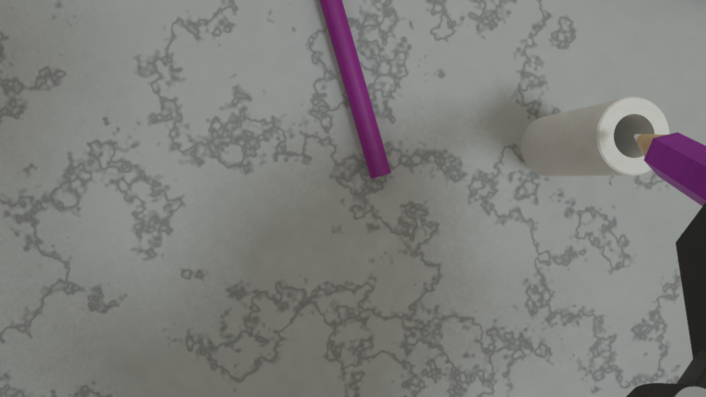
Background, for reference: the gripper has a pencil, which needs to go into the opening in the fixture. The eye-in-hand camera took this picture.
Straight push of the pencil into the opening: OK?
Not yet. Tilt the pencil's tail end 15.1 degrees up in the image and 12.4 degrees away from the camera, pivoting on its leading end. Shift the pencil 4 mm away from the camera. Then push it straight in.

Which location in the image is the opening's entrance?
(634, 135)

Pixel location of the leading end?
(635, 136)

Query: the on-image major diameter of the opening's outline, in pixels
44

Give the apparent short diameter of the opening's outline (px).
41

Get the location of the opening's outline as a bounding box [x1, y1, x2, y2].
[613, 114, 654, 157]

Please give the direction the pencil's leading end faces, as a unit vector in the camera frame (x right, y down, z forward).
[0.05, -0.31, 0.95]

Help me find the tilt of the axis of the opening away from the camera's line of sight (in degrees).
31.7

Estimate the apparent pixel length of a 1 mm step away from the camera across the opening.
4.2

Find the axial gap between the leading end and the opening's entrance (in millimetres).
8

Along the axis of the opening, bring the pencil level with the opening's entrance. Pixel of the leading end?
(616, 138)

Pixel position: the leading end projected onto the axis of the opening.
(654, 133)
